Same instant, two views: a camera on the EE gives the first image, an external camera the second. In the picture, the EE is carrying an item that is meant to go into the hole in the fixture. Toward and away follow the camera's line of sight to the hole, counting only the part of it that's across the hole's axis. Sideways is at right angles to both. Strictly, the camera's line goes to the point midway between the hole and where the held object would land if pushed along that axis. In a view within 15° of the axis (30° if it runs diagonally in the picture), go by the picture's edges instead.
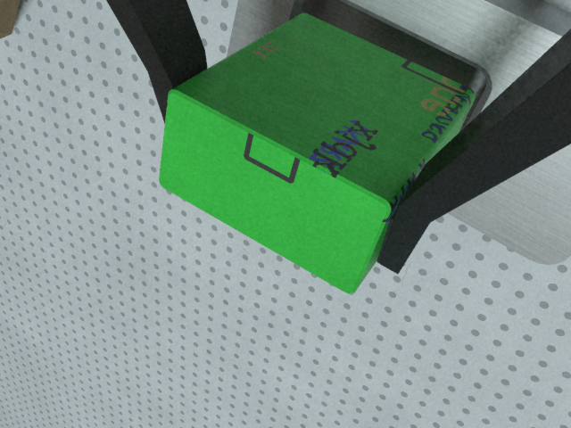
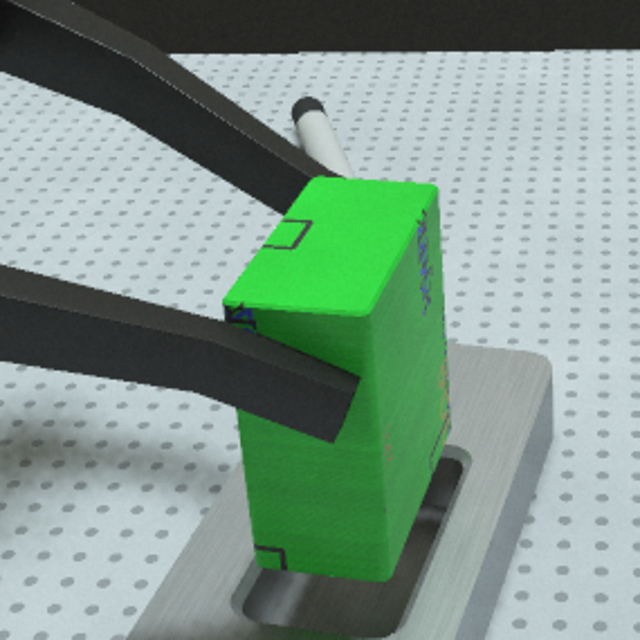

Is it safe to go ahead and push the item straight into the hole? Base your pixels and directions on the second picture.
Not yet. Move the item 2.0 mm towards the camera. Then push it straight in.
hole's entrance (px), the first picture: x=374, y=80
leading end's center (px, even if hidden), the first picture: x=371, y=92
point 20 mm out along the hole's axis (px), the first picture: x=343, y=106
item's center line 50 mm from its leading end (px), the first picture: x=282, y=175
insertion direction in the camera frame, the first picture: [0.50, -0.49, 0.71]
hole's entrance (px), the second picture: x=358, y=526
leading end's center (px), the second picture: x=359, y=492
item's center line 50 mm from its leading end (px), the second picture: x=341, y=279
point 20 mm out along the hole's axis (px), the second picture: x=350, y=446
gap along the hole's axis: 6.9 mm
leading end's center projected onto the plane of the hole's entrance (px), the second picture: x=362, y=519
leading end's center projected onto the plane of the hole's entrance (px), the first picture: x=380, y=84
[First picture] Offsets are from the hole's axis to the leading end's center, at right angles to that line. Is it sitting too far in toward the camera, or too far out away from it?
Too far in toward the camera
